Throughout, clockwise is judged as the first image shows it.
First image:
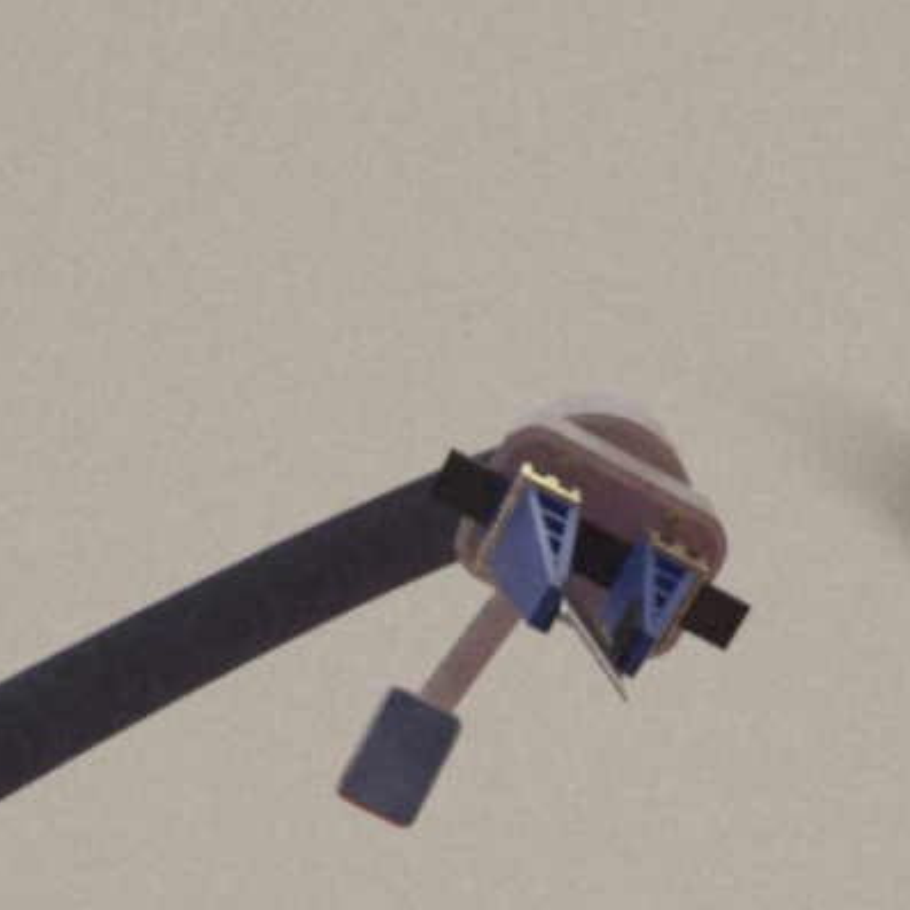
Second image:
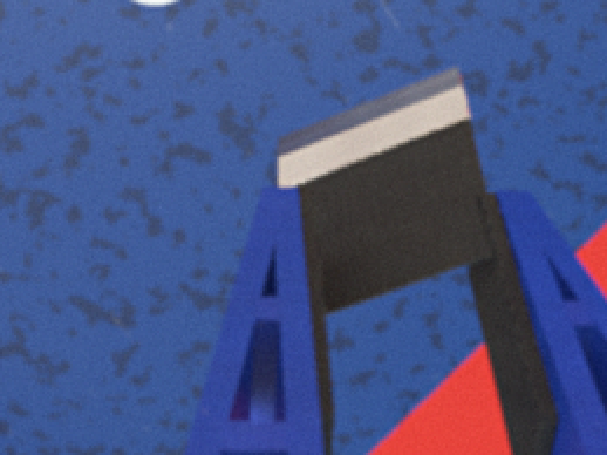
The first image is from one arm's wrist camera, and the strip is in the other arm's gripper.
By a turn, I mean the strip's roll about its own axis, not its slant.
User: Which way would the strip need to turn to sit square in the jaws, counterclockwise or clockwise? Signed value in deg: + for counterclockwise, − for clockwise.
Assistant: +29
